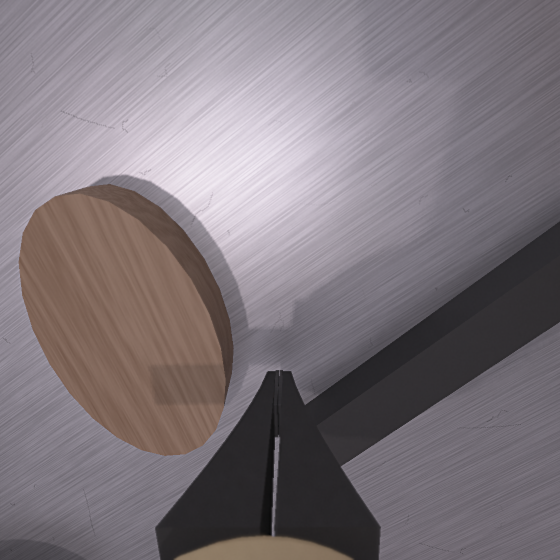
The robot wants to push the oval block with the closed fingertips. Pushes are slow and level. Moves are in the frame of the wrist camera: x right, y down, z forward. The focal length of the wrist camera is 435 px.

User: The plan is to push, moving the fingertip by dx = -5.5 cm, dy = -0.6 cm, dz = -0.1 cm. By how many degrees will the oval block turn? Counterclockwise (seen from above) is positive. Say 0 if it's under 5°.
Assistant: -21
